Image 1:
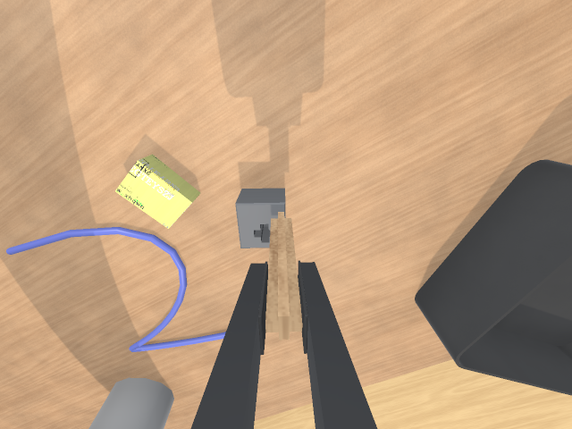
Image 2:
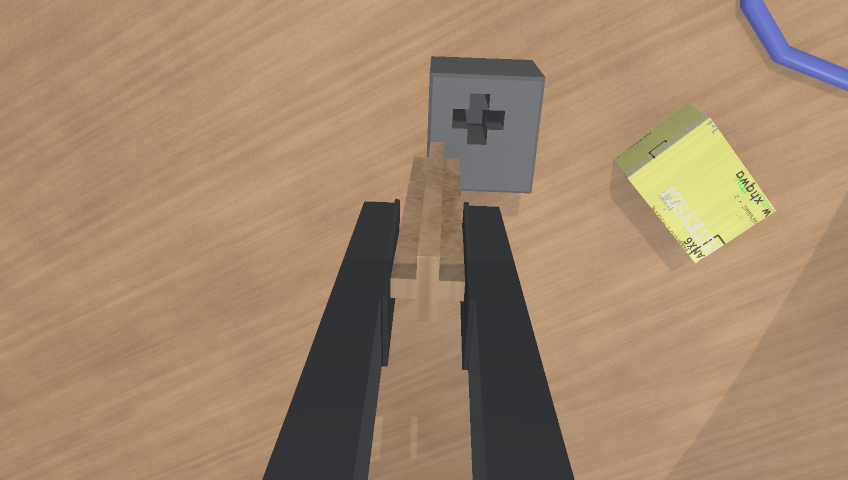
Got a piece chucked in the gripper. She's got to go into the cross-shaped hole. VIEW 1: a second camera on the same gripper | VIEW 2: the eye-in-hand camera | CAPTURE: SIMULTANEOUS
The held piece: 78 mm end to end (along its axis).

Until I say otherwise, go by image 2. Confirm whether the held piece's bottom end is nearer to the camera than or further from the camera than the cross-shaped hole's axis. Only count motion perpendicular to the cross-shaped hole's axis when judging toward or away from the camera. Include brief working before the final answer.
Image 2: tip at (436, 164), cross-shaped hole at (478, 119)
Image 1: tip at (281, 220), cross-shaped hole at (264, 233)
Let g be the gap along the axis, d the offset away from image 2's camera, and s the offset to the right in image 2
s ≈ -13.4 mm
In image 2 it looks 10.1 mm out along the axis: 0.27 g + 0.95 d + 0.13 s = 10.1
In image 1 it looks -9.7 mm out along the axis: 0.52 g - 0.82 d + 0.24 s = -9.7
Solving: g = 5.0 mm, d = 11.1 mm
Final answer: further

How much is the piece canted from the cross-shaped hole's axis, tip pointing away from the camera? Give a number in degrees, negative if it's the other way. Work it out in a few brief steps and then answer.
Tip at (436, 164)
50 mm back along its center line: (431, 229)
If it were straight, that would be at (434, 237)
The difference has a component of 8.1 px nearer to the camera
At about 4.03 px/mm, that's 8.1 / 4.03 = 2.0 mm
Its back end leans asin(2.0 / 50) = 2° that way, so its tip points further from the camera
Final answer: +2

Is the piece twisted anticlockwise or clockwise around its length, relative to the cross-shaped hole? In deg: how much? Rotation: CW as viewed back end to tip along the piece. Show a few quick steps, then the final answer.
Across its tip, its midline runs from (413, 163) to (458, 165)
Matched to the cross-shaped hole, that would run from (413, 163) to (458, 165)
So it's rolled about 0°
Final answer: 0 degrees

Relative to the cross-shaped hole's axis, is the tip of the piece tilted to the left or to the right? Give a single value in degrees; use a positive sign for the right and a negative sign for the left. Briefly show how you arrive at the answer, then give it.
Tip at (436, 164)
50 mm back along its center line: (431, 229)
If it were straight, that would be at (434, 237)
The difference has a component of 1.9 px to the left
At about 4.46 px/mm, that's 1.9 / 4.46 = 0.4 mm
Its back end leans asin(0.4 / 50) = 0° that way
Final answer: 0
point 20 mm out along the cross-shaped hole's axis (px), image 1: (262, 250)
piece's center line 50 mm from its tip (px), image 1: (282, 274)
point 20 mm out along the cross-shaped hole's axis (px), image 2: (482, 139)
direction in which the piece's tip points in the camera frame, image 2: [0.04, -0.41, 0.91]
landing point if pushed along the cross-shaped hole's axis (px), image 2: (436, 158)
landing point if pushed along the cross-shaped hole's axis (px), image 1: (281, 217)

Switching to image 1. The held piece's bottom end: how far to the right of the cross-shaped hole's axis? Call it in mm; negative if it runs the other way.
+10.6
